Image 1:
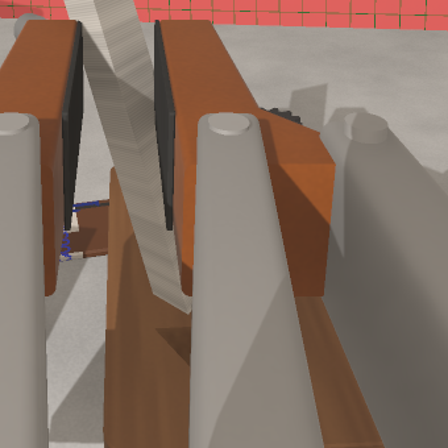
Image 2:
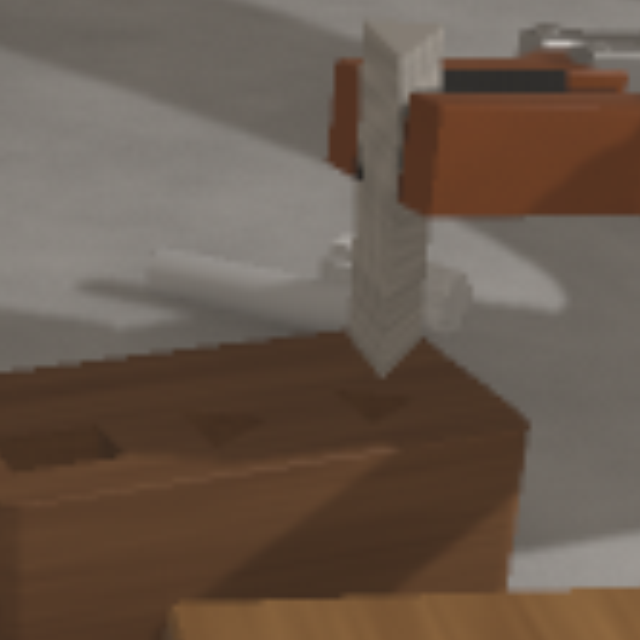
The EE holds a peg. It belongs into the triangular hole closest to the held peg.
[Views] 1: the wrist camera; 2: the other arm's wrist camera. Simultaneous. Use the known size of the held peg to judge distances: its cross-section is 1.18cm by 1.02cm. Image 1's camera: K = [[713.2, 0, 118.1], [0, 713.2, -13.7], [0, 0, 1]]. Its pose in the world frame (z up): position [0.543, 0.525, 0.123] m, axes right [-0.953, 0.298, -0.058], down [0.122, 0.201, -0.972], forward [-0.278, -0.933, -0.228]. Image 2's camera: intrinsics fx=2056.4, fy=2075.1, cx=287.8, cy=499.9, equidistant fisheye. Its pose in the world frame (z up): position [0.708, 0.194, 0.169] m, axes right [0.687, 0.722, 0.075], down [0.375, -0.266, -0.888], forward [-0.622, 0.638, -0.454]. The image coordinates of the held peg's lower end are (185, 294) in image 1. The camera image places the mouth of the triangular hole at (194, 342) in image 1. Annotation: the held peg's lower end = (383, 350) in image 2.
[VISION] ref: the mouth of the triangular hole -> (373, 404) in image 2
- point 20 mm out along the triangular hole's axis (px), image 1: (190, 242)
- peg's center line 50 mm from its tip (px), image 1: (103, 21)
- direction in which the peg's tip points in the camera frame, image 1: [0.29, 0.96, 0.05]
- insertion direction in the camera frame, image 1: [0.06, 0.97, 0.23]
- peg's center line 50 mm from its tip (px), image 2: (400, 85)
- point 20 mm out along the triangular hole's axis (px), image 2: (385, 289)
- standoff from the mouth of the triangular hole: 9.9 mm
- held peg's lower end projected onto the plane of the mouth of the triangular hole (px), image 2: (377, 406)
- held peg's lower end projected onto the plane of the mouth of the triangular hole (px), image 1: (187, 342)
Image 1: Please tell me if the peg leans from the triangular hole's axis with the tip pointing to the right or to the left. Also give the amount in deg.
right, 14 degrees
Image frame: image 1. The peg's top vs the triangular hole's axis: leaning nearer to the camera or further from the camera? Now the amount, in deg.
further, 9 degrees
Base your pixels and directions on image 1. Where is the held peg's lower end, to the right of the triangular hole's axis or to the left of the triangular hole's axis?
left
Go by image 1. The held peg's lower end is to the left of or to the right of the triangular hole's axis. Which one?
left
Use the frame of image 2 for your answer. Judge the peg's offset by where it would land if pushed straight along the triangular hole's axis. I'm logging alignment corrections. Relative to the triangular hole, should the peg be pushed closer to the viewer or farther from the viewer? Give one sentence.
It should be pushed farther from the viewer.
